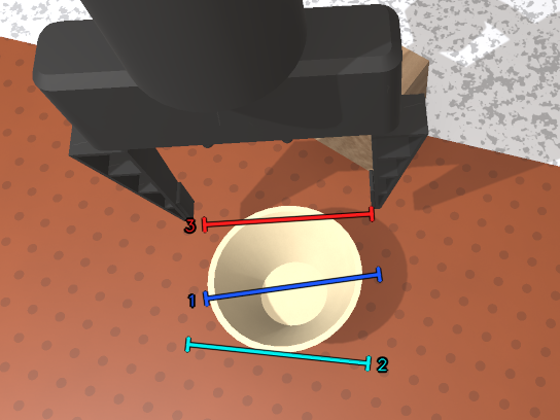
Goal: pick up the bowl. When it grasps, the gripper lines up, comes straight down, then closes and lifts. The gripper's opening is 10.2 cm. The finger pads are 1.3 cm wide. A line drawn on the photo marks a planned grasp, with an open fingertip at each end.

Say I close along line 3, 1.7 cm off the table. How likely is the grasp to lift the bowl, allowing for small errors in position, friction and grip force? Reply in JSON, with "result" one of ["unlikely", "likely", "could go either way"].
{"result": "unlikely"}
